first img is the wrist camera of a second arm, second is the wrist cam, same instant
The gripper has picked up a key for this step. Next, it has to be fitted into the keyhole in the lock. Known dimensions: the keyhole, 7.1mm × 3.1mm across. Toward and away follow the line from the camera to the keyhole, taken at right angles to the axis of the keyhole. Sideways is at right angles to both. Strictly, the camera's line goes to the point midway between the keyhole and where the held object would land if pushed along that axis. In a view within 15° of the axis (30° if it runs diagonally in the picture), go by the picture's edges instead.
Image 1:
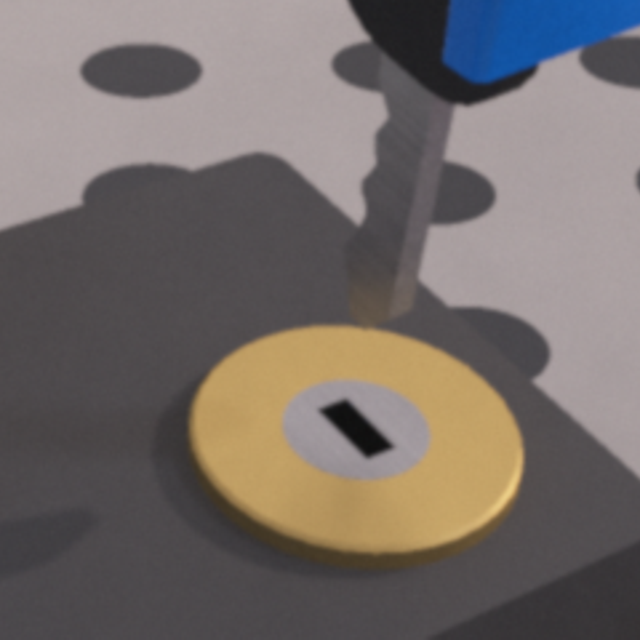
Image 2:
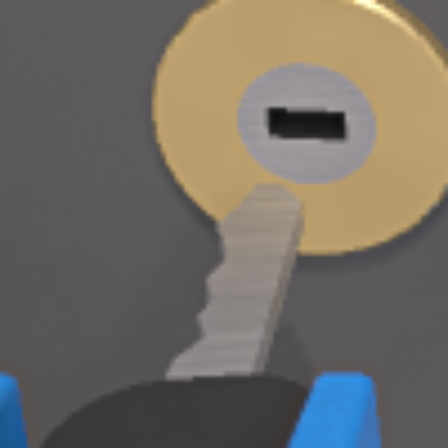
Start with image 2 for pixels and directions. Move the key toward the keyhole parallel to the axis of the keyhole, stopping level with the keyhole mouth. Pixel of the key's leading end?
[306, 124]

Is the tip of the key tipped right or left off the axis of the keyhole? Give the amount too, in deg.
left, 5.9°

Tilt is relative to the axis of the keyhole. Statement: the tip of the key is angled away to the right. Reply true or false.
false

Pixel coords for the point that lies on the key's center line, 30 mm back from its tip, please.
[195, 430]

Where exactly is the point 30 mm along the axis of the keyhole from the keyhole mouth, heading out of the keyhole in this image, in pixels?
[199, 331]

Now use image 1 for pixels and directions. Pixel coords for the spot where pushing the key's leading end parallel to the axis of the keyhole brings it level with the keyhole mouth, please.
[355, 428]

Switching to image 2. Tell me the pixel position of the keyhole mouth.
[306, 124]

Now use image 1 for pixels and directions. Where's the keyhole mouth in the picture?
[356, 428]

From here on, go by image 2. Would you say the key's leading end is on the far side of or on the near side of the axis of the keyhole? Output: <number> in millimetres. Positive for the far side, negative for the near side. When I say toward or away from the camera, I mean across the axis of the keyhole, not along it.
0

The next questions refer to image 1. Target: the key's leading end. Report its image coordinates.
[368, 318]

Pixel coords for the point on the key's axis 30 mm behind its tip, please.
[429, 22]

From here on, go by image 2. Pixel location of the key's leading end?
[269, 195]

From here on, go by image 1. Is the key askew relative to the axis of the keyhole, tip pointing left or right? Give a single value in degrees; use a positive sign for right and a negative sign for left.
-3.9
